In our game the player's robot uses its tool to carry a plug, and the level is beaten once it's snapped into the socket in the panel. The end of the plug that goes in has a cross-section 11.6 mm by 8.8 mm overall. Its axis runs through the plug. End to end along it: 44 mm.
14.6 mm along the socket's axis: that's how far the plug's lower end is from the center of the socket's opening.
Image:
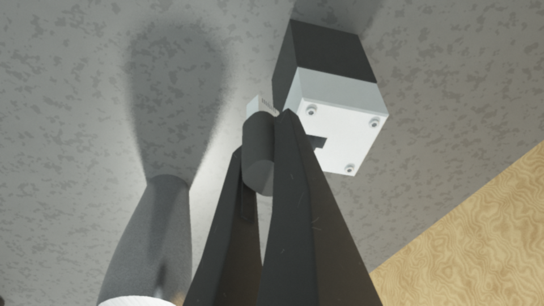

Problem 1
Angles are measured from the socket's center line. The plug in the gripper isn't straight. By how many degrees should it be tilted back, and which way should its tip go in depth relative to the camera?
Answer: 7°, tip toward the camera
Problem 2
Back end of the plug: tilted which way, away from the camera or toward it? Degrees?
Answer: Toward the camera, 7°
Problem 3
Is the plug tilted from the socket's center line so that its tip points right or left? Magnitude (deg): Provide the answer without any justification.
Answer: 1 deg left
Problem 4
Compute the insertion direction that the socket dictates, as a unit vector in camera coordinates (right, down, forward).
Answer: [-0.03, -0.68, 0.74]
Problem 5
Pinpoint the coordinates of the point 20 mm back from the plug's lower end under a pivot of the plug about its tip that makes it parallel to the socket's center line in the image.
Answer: (263, 141)
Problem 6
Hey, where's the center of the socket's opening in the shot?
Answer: (313, 141)
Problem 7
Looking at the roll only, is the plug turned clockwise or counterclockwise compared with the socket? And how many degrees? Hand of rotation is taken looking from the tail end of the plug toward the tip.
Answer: 30 deg clockwise
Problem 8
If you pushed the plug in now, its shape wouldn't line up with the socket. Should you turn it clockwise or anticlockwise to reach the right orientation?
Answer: Turn it anticlockwise.
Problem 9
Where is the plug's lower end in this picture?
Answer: (262, 108)
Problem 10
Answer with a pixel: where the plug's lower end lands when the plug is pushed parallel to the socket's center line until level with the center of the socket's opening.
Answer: (262, 87)
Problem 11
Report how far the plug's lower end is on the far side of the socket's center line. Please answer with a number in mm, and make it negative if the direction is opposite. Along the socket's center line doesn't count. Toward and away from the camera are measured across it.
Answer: -33.2
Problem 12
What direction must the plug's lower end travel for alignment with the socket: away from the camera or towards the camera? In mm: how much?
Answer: 33.2 mm away
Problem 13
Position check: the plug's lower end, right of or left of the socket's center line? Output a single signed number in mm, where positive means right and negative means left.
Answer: -20.1
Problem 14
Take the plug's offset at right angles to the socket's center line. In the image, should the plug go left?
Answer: No
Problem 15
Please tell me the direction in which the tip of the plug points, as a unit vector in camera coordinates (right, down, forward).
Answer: [-0.04, -0.59, 0.81]
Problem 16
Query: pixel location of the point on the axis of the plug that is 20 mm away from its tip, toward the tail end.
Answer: (264, 136)
